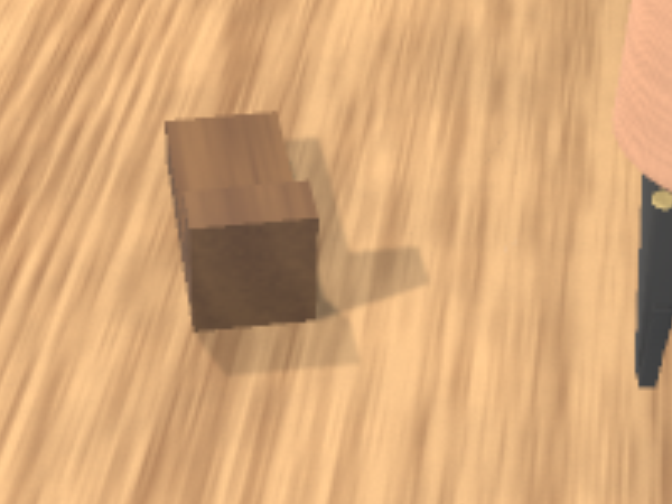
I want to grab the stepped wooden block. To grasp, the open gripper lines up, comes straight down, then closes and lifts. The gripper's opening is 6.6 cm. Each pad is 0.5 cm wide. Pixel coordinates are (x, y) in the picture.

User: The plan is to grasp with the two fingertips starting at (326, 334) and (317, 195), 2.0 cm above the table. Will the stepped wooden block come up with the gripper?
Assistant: No.
